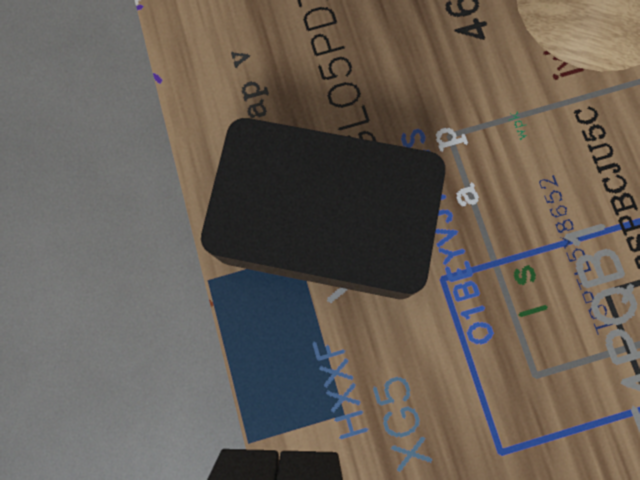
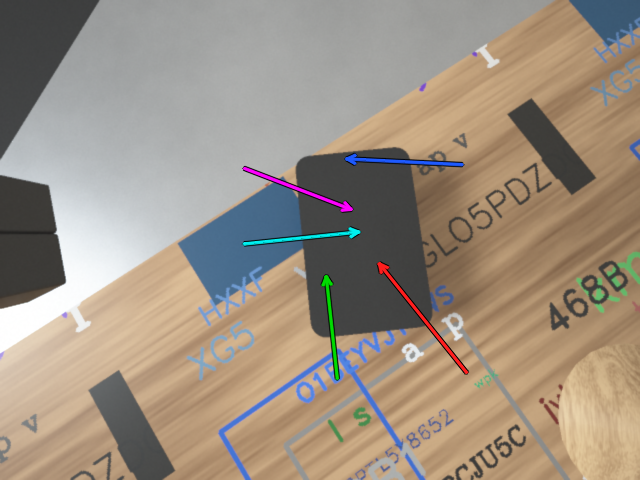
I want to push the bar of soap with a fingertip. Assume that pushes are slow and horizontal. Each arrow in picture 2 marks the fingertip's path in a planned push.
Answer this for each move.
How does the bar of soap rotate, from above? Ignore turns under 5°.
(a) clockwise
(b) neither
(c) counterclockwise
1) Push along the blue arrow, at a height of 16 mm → c
